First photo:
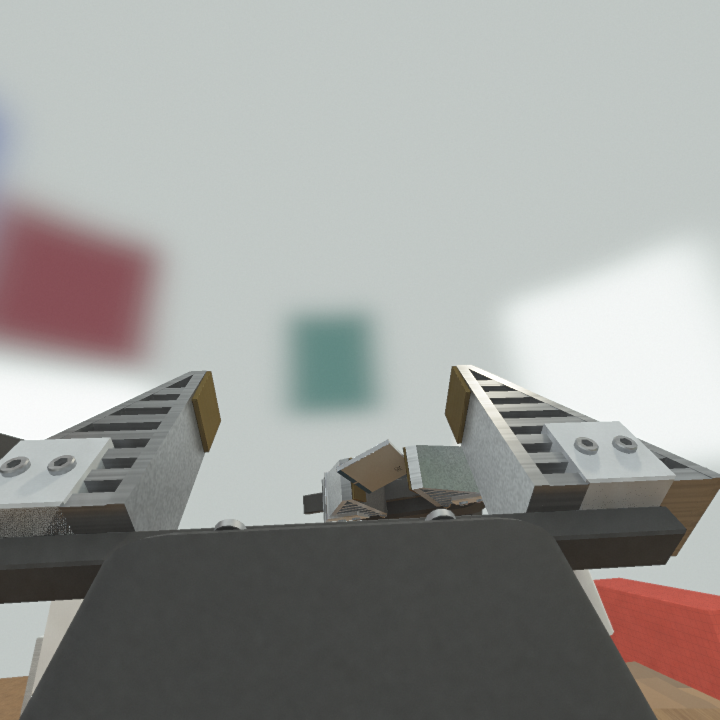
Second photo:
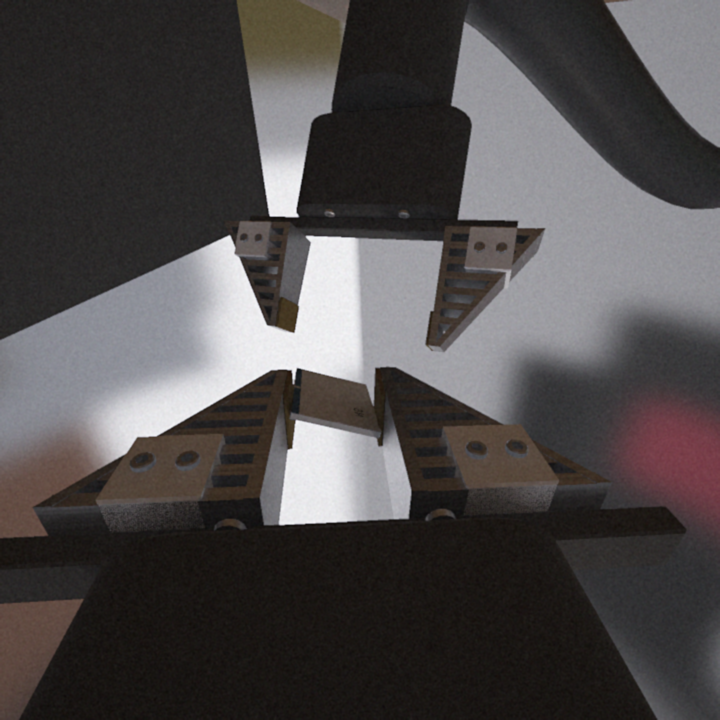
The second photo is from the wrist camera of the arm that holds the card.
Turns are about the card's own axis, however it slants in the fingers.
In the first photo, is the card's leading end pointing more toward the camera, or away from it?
toward
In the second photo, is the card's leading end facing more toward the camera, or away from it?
away
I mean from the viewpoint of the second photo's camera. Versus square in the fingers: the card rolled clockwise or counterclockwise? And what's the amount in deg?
clockwise, 17 degrees
